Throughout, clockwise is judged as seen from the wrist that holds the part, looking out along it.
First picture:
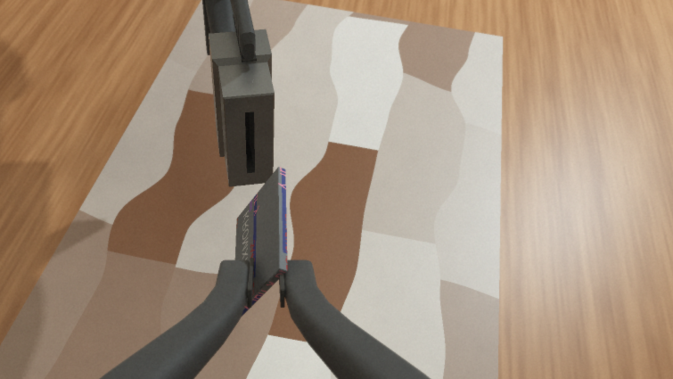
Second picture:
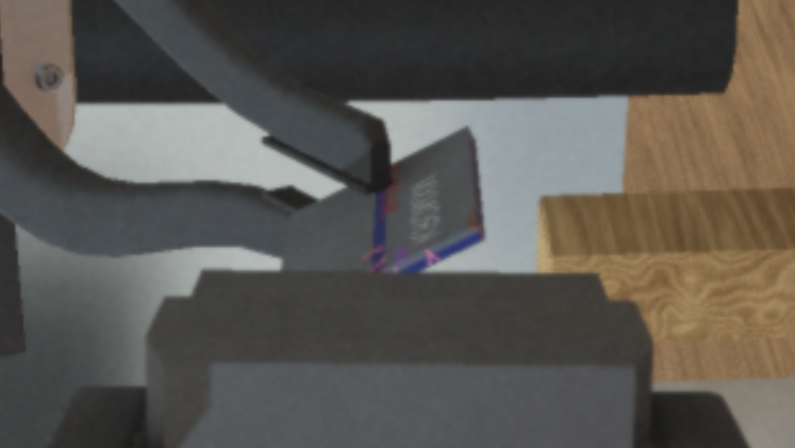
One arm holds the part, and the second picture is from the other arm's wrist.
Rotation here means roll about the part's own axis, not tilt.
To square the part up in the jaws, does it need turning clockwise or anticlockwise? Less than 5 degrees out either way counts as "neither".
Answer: Anticlockwise
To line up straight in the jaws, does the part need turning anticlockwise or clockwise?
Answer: Anticlockwise
